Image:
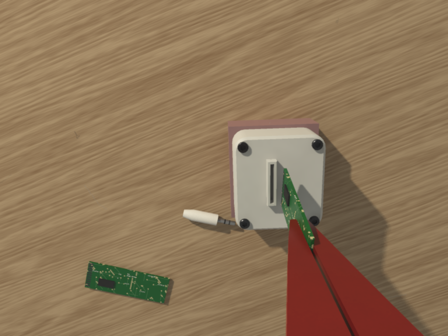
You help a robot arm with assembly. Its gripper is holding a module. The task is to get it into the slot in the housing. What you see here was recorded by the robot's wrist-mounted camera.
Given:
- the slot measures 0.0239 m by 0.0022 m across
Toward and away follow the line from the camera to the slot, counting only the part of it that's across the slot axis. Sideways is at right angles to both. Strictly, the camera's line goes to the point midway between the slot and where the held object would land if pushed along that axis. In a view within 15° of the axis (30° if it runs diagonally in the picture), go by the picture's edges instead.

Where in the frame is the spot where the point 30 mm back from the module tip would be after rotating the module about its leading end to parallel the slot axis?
[294, 207]
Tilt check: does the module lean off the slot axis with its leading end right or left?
Right
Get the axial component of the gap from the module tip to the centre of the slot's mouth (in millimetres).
1.9 mm
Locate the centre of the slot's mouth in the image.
[272, 184]
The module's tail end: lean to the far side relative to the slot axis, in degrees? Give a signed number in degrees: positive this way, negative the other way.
8
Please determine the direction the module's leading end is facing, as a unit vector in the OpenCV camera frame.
[-0.02, -0.43, 0.90]
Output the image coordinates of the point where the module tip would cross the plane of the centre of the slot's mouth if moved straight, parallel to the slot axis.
[283, 185]
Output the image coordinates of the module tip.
[283, 186]
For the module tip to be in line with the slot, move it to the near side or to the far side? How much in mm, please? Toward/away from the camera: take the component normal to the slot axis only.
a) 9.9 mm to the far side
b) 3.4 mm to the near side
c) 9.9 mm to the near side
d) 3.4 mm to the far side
b
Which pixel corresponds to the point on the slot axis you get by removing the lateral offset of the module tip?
[272, 185]
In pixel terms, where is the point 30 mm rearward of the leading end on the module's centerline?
[293, 215]
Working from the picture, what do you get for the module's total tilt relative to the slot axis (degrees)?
9°
